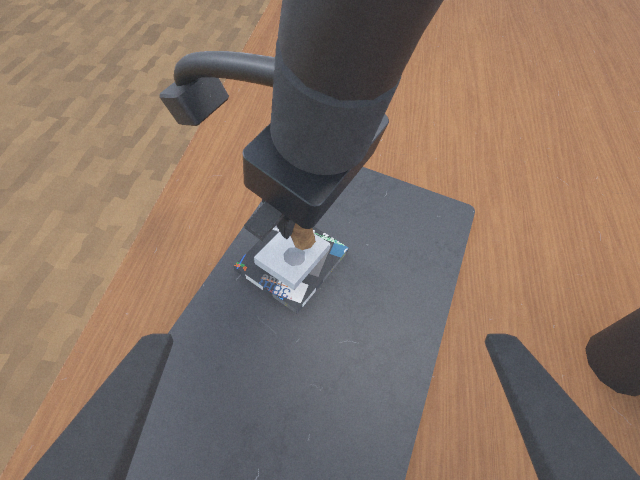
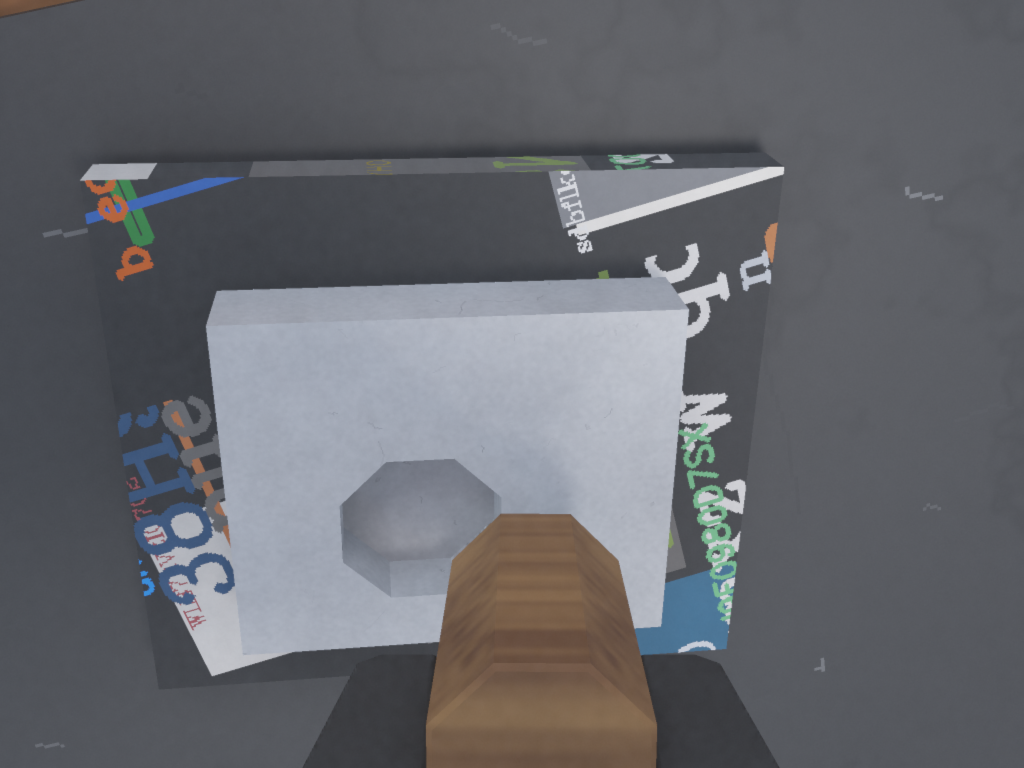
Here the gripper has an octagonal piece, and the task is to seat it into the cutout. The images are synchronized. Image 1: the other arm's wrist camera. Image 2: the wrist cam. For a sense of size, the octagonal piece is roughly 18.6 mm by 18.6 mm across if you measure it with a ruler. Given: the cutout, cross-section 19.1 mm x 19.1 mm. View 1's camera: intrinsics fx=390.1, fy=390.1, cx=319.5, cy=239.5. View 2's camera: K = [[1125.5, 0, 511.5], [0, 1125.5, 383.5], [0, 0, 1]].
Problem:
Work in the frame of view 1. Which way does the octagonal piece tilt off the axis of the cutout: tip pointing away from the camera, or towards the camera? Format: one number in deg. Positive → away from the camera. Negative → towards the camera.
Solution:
-1
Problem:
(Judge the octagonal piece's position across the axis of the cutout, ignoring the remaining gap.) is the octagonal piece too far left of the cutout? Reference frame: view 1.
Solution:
no
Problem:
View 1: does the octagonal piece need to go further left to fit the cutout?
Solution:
yes
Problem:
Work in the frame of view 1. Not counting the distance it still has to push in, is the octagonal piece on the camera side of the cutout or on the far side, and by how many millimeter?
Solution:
On the far side, 9.0 mm.
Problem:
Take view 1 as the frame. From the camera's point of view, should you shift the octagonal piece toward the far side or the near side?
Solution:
The near side
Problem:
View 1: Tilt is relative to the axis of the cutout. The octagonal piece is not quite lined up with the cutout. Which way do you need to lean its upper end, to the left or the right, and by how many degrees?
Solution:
To the right, 15°
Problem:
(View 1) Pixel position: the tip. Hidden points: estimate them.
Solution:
(304, 241)
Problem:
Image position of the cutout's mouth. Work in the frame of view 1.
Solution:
(294, 256)
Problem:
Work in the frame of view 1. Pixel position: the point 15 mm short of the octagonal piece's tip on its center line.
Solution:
(300, 230)
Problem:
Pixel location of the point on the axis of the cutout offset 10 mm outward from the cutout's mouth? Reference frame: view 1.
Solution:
(294, 250)
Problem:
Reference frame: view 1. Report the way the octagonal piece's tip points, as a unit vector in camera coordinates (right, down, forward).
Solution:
[0.20, 0.58, 0.79]
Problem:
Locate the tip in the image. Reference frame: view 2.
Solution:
(535, 590)
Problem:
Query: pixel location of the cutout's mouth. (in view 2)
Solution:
(421, 530)
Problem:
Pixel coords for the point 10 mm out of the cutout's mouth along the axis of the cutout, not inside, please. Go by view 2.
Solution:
(426, 578)
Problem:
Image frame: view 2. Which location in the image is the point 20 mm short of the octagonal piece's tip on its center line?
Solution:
(537, 673)
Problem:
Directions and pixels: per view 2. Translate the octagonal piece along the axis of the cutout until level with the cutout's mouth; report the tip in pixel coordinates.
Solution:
(521, 536)
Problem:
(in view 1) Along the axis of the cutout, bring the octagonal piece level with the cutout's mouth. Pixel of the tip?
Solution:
(304, 248)
